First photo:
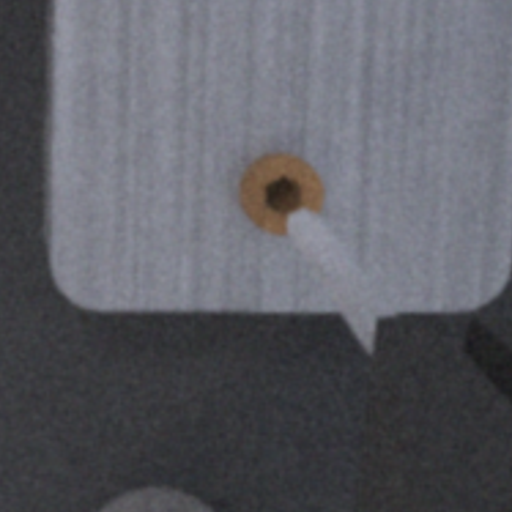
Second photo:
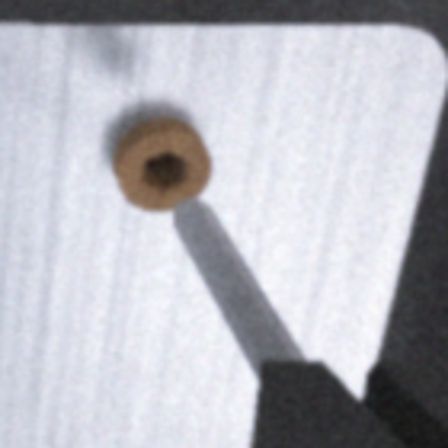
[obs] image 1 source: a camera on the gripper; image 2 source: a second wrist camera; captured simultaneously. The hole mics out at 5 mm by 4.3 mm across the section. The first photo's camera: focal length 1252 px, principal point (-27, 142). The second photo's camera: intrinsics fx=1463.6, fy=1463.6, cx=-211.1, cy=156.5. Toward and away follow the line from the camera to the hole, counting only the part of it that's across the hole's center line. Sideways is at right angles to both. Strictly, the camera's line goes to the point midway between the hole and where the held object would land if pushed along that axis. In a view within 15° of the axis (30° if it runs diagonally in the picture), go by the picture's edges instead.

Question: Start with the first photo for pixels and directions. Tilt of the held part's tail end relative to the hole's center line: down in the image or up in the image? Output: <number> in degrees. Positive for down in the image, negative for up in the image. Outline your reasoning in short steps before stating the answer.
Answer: Tip at (302, 223)
20 mm back along its center line: (355, 296)
If it were straight, that would be at (355, 269)
The difference has a component of 27.8 px down in the image
At about 9.72 px/mm, that's 27.8 / 9.72 = 2.9 mm
Its tail end leans asin(2.9 / 20) = 8° that way, so its tip points up in the image
Final answer: 8

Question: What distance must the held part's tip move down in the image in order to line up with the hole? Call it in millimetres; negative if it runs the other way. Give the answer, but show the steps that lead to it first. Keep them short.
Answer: Tip at (302, 223), hole at (284, 196)
Gap along the axis ≈ 9.8 mm
Pushed straight in, it lands at (282, 205)
Its miss has a component of 9.4 px down in the image
Scale that way ≈ 7.98 px/mm
Offset = 9.4 / 7.98 = 1.2 mm
Final answer: -1.2
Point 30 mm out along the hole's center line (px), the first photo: (358, 258)
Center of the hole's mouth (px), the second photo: (165, 173)
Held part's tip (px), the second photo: (190, 214)
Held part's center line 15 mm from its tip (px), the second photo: (231, 284)
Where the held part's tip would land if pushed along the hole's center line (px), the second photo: (168, 163)
